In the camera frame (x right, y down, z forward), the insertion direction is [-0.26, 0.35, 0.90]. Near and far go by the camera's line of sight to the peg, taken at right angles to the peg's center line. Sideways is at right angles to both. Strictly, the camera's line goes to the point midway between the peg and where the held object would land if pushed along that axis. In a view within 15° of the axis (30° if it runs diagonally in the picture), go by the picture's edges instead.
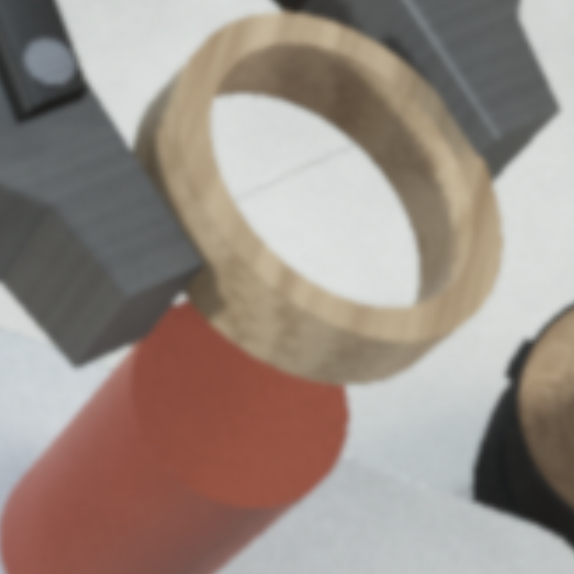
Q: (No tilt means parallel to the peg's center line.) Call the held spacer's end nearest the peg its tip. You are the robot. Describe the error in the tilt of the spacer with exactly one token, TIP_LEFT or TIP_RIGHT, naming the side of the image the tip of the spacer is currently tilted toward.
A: TIP_LEFT
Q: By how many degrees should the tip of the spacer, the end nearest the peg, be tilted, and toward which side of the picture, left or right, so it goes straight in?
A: 3° to the right
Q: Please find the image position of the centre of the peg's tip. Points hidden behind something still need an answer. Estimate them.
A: (241,398)
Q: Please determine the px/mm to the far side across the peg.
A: 8.8
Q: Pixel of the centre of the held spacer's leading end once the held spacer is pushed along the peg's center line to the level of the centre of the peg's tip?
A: (209,315)
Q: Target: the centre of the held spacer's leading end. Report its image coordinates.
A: (293,221)
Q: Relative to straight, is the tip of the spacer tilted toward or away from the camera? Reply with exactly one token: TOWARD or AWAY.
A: TOWARD
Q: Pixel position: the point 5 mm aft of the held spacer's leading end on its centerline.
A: (323,192)
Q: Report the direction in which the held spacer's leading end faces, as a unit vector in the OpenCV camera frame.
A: [-0.44, 0.46, 0.77]
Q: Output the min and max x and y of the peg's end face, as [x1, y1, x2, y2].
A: [131, 291, 349, 508]
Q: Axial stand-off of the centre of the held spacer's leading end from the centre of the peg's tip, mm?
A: 22.3 mm
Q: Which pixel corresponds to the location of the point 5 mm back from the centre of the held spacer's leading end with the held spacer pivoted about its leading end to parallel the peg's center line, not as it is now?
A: (313,198)
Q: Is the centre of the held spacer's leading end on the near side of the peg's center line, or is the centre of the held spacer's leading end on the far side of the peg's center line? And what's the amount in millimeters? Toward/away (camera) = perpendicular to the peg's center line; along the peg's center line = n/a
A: 4.4 mm to the far side
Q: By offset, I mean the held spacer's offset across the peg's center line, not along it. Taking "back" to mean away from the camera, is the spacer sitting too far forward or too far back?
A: too far back
